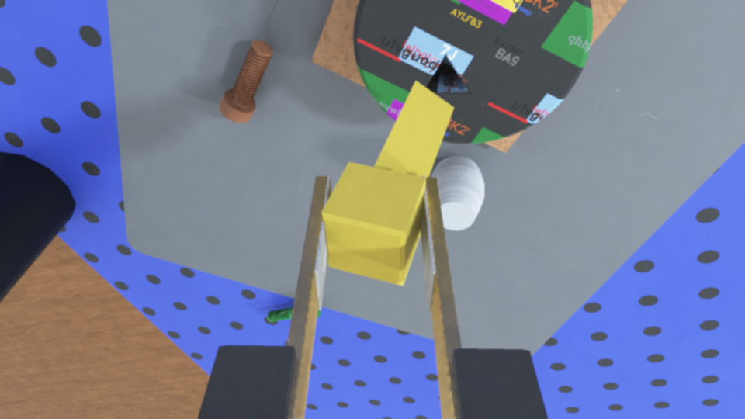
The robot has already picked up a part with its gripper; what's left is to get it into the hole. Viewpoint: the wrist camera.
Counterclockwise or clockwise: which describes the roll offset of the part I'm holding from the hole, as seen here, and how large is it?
Counterclockwise, 23.5°.

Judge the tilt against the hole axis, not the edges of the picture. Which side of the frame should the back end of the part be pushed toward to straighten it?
Right

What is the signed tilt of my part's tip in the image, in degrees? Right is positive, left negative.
9.6°

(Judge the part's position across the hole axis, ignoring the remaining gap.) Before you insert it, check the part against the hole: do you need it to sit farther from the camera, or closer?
Farther

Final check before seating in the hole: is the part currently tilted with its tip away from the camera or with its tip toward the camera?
It is tilted with its tip 4.2° toward the camera.

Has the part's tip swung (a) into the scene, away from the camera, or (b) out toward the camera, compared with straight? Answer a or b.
b

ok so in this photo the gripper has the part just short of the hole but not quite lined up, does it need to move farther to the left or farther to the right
farther to the right

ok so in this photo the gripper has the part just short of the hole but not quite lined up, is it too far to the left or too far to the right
too far to the left

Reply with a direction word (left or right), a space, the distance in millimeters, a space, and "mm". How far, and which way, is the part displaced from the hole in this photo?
left 5 mm
